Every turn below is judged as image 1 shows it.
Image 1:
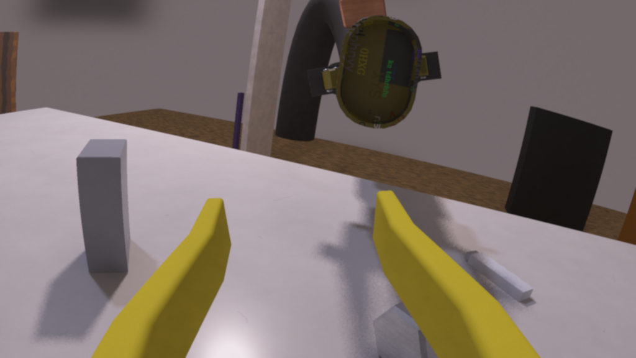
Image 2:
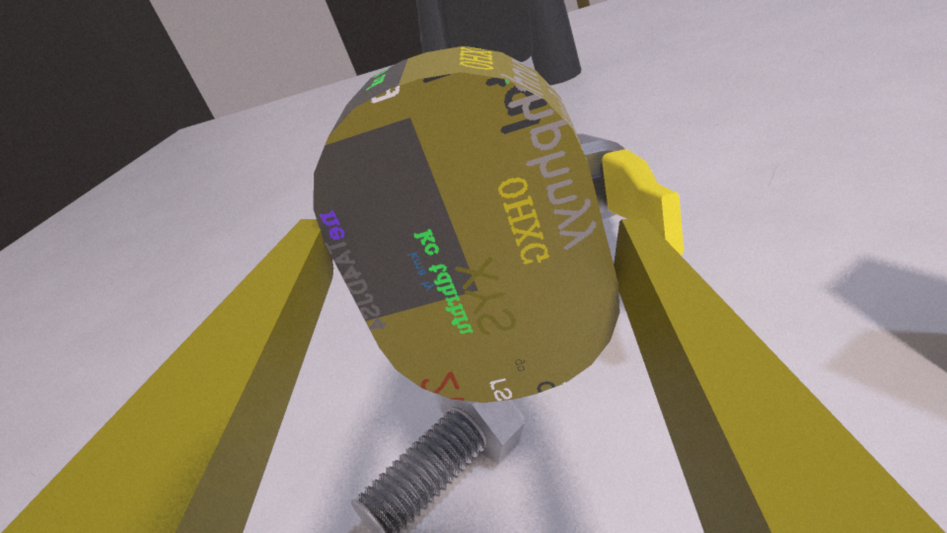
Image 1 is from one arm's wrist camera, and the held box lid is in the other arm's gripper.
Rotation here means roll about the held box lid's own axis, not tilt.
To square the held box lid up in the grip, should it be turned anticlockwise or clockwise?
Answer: Anticlockwise
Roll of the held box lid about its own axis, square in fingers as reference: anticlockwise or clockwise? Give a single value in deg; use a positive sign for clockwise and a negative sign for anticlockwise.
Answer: 18
